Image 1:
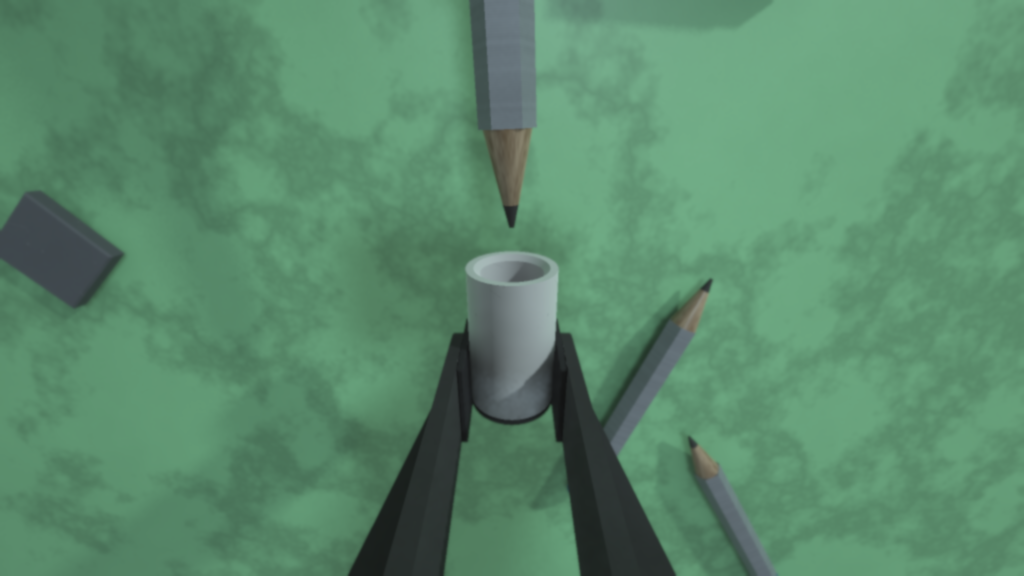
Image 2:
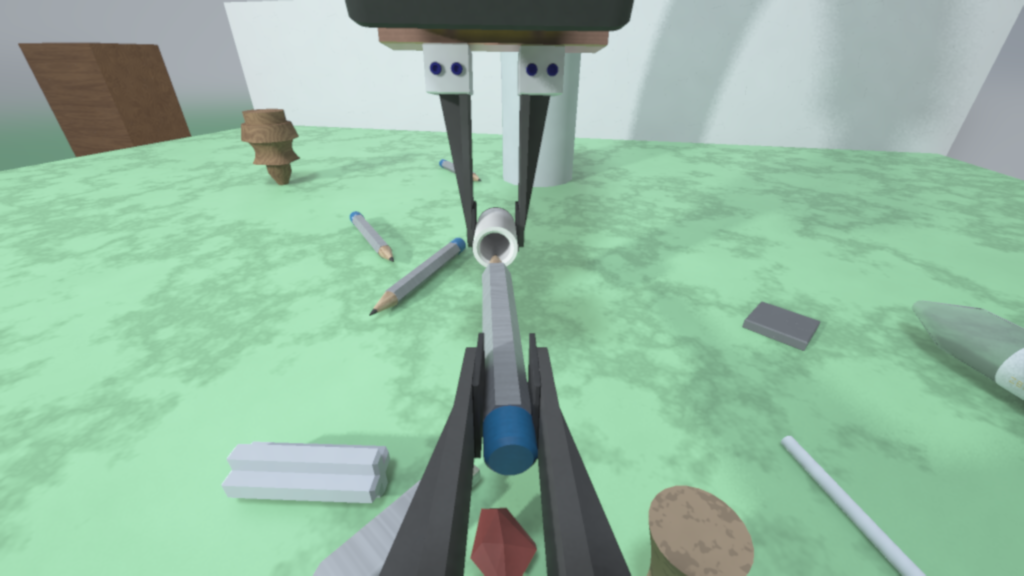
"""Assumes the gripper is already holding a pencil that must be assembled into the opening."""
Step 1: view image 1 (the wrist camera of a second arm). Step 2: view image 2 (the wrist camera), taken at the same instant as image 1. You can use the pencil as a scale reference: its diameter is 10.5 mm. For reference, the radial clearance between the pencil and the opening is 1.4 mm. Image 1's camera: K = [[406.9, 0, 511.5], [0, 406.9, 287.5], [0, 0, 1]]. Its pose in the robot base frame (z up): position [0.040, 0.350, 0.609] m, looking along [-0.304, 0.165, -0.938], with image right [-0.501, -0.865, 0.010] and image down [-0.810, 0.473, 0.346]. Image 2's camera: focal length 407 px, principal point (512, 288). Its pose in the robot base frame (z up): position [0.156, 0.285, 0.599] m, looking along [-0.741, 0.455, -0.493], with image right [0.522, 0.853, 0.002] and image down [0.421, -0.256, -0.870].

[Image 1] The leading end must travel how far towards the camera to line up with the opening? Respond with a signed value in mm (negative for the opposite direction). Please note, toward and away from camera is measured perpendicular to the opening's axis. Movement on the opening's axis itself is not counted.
0
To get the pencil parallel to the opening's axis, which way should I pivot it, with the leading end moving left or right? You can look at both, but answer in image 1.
Left
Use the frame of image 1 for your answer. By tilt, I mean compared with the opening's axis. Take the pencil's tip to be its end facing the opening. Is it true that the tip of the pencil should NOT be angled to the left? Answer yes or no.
no
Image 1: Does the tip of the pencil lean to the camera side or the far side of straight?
It leans to the camera side, by 2°.
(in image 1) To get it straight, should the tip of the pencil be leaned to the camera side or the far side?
Lean it 2° to the far side.
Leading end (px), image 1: (511, 227)
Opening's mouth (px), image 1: (511, 266)
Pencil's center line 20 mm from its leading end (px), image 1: (506, 116)
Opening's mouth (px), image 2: (495, 248)
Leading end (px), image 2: (495, 254)
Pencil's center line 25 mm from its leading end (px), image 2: (497, 282)
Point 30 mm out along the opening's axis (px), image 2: (494, 276)
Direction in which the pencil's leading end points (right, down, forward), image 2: [-0.07, -0.46, 0.88]
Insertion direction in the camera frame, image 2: [-0.03, -0.43, 0.90]
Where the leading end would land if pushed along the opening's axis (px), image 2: (495, 247)
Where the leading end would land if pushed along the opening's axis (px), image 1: (511, 267)
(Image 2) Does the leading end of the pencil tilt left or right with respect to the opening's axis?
Left
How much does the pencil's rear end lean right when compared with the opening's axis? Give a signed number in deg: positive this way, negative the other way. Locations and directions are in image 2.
3
